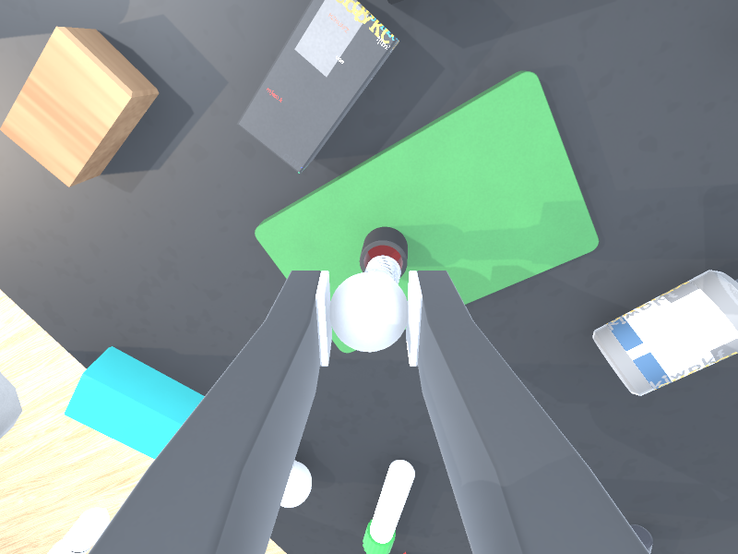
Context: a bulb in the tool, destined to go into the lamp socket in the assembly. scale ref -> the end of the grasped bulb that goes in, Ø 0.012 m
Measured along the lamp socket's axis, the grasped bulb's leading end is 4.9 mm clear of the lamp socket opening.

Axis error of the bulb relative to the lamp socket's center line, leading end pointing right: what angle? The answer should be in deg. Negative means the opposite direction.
6
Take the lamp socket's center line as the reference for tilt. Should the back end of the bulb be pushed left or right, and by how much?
Right, 6°
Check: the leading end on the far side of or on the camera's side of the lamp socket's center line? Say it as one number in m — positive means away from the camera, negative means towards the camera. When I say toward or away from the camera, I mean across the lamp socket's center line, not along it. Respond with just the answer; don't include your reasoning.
0.000
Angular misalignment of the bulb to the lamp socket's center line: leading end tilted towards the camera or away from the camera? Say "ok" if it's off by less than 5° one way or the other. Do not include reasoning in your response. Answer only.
ok
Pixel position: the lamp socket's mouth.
(383, 262)
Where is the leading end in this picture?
(384, 270)
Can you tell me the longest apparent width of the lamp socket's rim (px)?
39
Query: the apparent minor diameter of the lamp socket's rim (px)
34
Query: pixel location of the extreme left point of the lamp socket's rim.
(364, 260)
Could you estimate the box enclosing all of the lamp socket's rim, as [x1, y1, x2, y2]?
[364, 245, 402, 279]
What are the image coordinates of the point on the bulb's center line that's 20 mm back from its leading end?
(372, 301)
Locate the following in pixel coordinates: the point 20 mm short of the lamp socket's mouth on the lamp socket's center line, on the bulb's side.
(379, 291)
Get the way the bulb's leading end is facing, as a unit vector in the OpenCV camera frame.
[0.20, -0.47, 0.86]
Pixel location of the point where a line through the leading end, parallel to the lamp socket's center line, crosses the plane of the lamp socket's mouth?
(384, 264)
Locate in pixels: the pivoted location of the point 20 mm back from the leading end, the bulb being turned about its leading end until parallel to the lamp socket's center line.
(379, 301)
